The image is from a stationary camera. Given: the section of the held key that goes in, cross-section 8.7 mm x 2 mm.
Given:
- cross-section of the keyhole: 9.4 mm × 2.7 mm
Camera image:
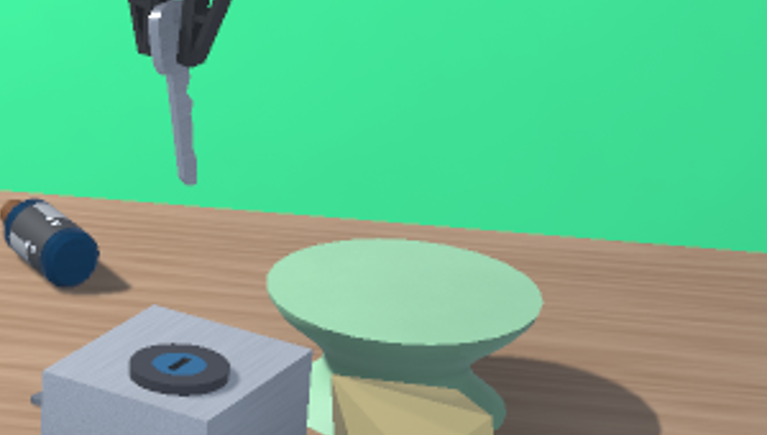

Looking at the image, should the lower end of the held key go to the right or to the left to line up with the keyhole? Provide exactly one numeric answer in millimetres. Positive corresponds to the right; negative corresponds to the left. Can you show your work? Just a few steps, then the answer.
Tip at [191, 184], keyhole at [179, 364]
Gap along the axis ≈ 52.5 mm
Pushed straight in, it lands at [181, 364]
Its miss has a component of 2.2 px to the right
Scale that way ≈ 3.68 px/mm
Offset = 2.2 / 3.68 = 0.6 mm
Answer: -0.6

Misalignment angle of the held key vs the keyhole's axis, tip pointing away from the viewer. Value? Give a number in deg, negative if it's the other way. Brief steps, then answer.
If it were straight, the held key would be seen about 70° from end-on
It's seen about 75° from end-on
Its back end leans 75 - 70 = 5° away from the viewer, so its tip points toward the viewer
Answer: -5

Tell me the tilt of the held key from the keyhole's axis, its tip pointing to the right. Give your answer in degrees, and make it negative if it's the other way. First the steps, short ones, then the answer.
Tip at [191, 184]
30 mm back along its center line: [178, 73]
If it were straight, that would be at [197, 75]
The difference has a component of 19.6 px to the left
At about 3.87 px/mm, that's 19.6 / 3.87 = 5.1 mm
Its back end leans asin(5.1 / 30) = 10° that way, so its tip points to the right
Answer: 10

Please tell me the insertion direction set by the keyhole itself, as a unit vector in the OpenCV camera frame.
[0.00, 0.91, 0.42]

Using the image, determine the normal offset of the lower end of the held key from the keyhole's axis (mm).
0.7
